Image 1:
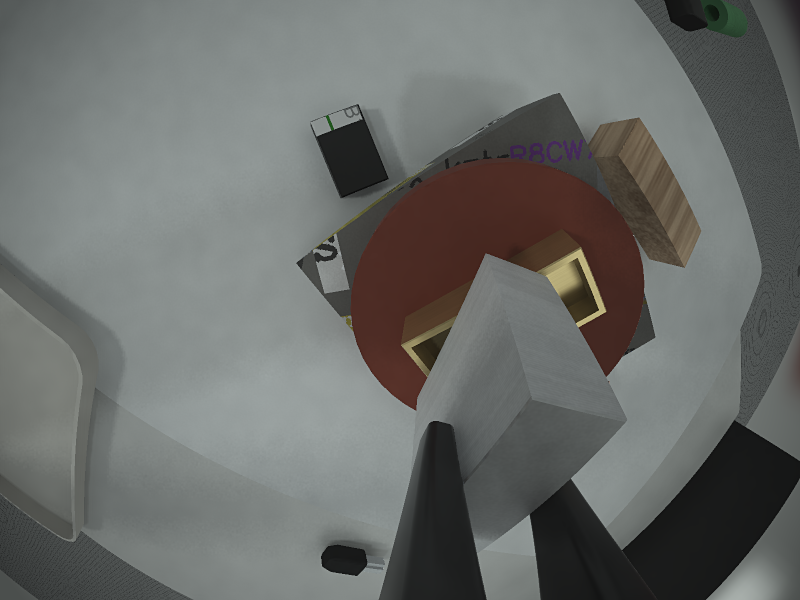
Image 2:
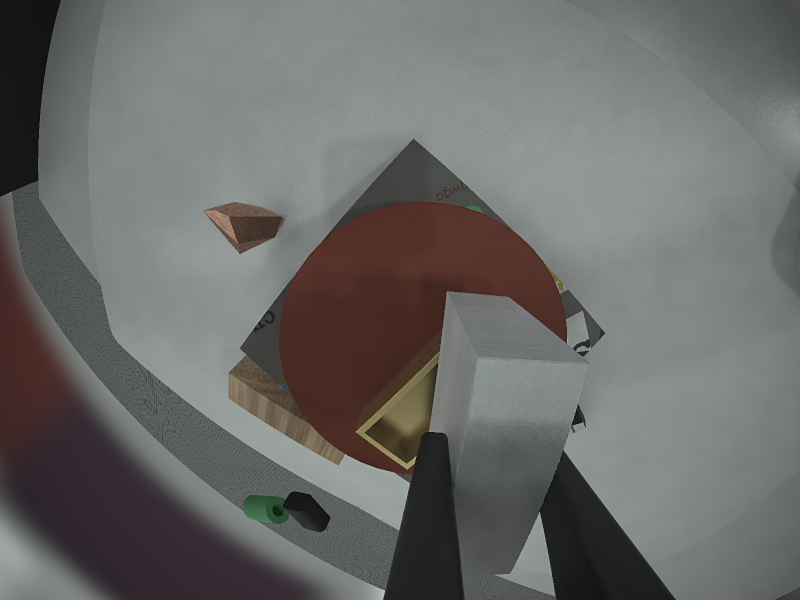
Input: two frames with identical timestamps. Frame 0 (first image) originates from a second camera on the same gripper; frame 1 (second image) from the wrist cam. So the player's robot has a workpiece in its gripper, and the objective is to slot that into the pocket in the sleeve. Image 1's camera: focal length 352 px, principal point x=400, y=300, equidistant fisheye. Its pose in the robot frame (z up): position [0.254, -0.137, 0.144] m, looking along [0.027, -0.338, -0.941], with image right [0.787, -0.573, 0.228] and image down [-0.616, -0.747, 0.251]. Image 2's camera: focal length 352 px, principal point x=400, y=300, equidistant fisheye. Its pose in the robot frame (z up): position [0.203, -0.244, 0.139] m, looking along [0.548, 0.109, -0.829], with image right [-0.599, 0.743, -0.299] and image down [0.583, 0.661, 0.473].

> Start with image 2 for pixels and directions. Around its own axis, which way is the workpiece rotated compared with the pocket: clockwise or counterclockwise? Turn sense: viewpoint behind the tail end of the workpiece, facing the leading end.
Counterclockwise
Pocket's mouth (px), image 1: x=507, y=329
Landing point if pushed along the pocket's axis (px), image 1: x=476, y=343
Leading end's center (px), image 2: x=465, y=378
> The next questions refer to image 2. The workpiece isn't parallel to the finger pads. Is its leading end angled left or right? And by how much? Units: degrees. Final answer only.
0 degrees
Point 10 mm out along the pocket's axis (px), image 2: x=444, y=413
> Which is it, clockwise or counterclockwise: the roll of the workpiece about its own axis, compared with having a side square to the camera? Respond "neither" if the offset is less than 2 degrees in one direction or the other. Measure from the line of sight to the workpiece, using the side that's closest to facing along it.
Clockwise
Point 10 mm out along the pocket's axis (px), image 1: x=512, y=348
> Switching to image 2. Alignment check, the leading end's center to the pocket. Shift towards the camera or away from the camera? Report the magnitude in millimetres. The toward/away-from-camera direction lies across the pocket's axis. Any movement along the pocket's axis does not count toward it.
Away, 5.3 mm
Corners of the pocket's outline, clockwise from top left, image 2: x=364, y=432, x=483, y=317, x=524, y=357, x=406, y=463
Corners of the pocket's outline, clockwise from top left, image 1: x=410, y=347, x=577, y=257, x=599, y=310, x=444, y=388
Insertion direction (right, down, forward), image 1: [0.10, -0.47, 0.88]
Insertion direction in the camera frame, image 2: [0.04, -0.21, 0.98]
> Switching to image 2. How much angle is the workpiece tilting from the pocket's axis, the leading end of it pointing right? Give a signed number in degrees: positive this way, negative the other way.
0
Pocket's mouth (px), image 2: x=442, y=398
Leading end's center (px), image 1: x=476, y=343
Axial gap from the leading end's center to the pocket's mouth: 0.2 mm
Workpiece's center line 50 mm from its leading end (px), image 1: x=493, y=480
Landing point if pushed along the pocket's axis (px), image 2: x=465, y=378
